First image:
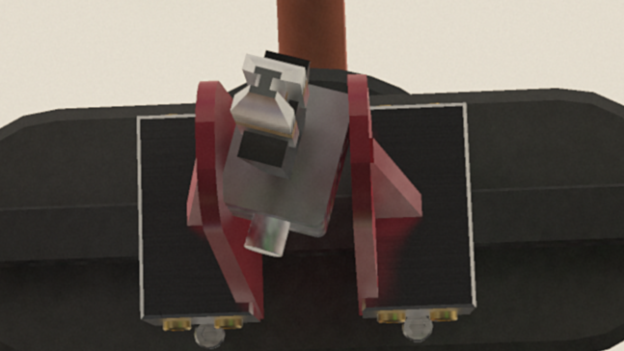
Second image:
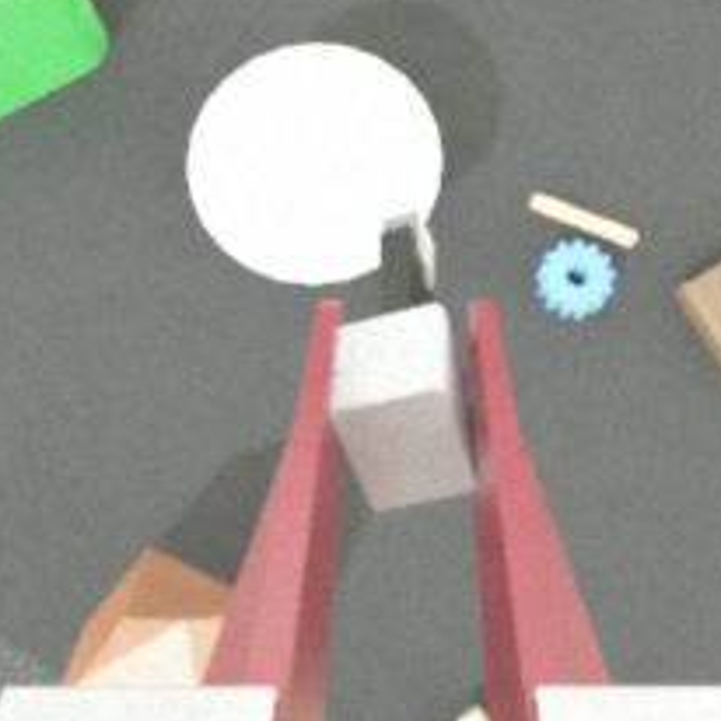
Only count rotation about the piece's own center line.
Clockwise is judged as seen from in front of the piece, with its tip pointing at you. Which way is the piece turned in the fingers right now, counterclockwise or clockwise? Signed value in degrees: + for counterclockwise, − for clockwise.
-17
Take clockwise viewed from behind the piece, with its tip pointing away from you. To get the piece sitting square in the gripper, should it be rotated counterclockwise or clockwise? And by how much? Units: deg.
Clockwise, 17 degrees
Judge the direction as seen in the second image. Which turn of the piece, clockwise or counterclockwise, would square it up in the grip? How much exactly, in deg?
Clockwise, 17 degrees
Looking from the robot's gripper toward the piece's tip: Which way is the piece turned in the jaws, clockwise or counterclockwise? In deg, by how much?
Counterclockwise, 17 degrees
